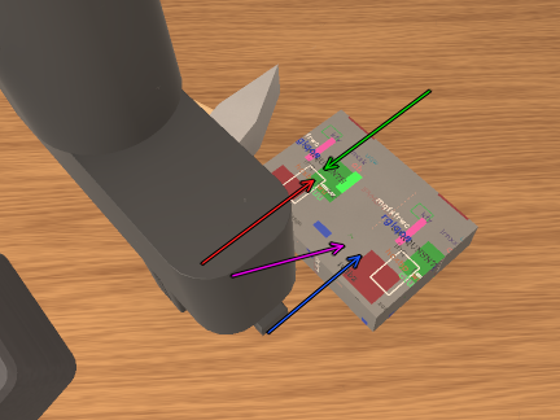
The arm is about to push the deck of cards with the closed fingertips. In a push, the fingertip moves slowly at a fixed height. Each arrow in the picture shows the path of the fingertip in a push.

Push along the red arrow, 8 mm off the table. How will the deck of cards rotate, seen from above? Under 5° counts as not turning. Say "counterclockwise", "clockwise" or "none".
clockwise
